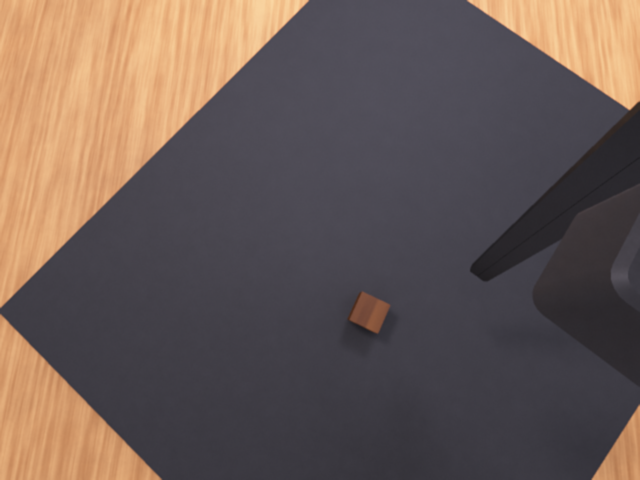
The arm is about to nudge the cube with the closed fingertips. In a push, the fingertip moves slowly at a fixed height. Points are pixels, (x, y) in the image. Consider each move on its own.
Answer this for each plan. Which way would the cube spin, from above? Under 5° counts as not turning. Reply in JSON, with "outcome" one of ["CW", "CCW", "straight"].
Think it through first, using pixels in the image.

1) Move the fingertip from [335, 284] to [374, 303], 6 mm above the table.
Center of mass: [368, 312]
Looking along the push, its line passes 8 mm left of the center of mass.
Pushing on the left turns it clockwise.
Answer: {"outcome": "CW"}

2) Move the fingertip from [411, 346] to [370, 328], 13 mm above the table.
Center of mass: [368, 312]
Looking along the push, its line passes 10 mm left of the center of mass.
Pushing on the left turns it clockwise.
Answer: {"outcome": "CW"}
